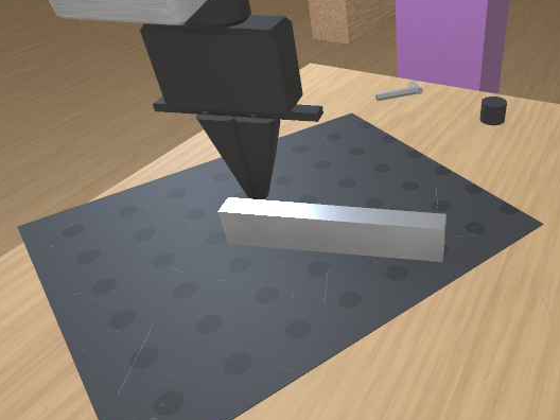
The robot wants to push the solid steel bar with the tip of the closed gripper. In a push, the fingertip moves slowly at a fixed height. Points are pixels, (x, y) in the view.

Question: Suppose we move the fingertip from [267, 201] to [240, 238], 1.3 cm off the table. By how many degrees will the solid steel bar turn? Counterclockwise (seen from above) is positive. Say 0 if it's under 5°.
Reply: 21
